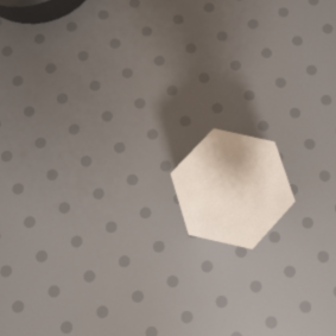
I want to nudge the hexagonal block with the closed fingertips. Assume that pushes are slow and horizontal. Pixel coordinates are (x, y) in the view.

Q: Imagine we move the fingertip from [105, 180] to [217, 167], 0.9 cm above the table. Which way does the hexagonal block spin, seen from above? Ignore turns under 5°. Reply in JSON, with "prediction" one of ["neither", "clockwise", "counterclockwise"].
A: {"prediction": "clockwise"}
